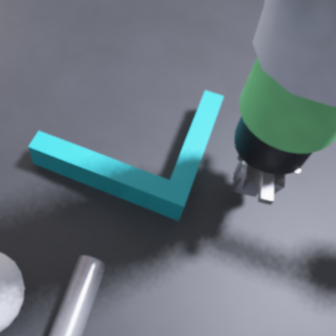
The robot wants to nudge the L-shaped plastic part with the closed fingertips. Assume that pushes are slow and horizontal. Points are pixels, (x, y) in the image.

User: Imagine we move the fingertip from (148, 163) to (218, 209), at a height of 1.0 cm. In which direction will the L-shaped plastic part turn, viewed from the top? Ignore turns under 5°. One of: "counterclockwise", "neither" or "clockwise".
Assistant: neither
